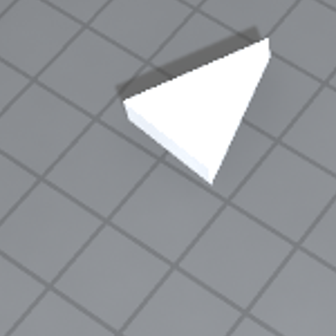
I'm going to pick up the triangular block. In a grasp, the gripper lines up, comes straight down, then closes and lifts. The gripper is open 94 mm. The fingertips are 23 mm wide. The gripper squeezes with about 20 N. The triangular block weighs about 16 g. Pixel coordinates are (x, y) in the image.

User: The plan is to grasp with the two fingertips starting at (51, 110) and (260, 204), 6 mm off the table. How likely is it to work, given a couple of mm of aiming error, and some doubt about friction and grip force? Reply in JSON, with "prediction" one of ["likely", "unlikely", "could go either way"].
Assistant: {"prediction": "could go either way"}
